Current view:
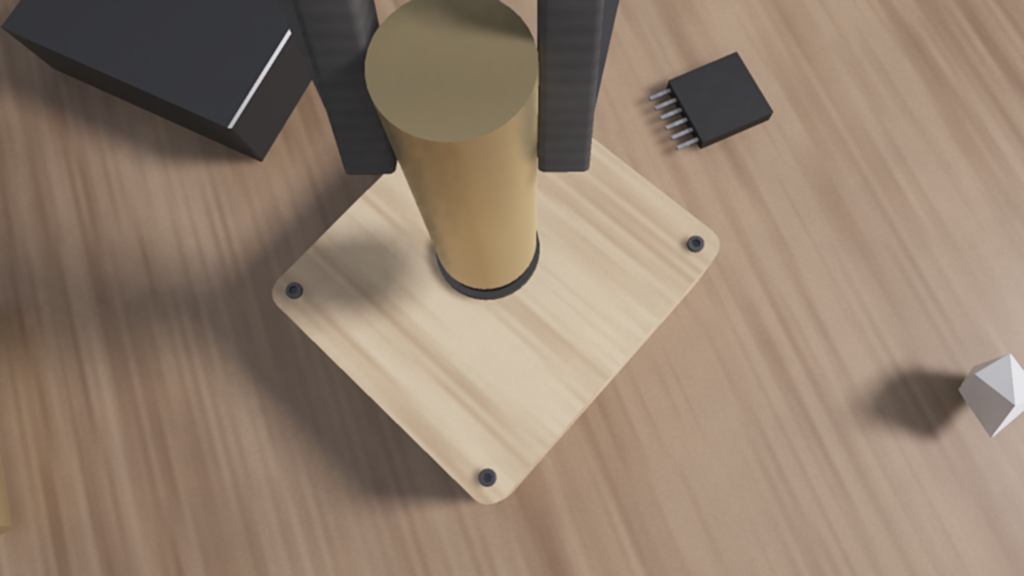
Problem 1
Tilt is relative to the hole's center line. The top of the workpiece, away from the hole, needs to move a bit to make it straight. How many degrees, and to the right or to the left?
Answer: 3° to the left
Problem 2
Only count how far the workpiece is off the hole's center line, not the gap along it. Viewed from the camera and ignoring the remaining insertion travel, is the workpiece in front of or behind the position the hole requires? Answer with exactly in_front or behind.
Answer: in_front
